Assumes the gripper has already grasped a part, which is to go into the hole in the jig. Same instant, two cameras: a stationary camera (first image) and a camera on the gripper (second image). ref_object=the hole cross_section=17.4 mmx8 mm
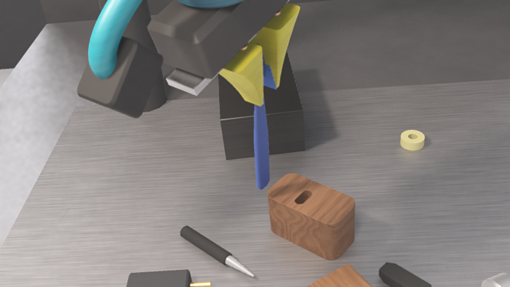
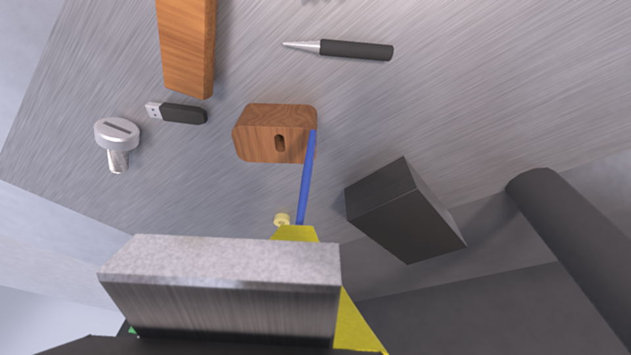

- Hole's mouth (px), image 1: (303, 197)
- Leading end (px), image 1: (263, 186)
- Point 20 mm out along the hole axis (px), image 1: (302, 177)
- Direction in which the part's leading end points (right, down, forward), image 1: [0.05, 0.79, 0.61]
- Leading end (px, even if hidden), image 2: (313, 134)
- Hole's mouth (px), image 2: (279, 143)
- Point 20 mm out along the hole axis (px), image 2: (275, 159)
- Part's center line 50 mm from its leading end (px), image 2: (305, 185)
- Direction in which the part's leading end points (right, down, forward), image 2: [0.08, -0.69, 0.71]
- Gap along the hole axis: 8.9 mm
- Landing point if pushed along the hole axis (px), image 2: (313, 128)
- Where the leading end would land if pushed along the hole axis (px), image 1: (264, 195)

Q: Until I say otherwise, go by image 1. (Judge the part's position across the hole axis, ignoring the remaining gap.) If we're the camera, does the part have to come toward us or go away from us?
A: toward us

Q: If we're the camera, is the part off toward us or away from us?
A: away from us

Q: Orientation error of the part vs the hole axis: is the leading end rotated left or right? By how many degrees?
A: Left, 3 degrees

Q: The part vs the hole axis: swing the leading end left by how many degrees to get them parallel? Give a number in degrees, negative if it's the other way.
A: -3

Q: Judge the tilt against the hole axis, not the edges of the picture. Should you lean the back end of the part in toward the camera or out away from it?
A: away

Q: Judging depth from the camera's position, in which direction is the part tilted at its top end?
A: Toward the camera's position
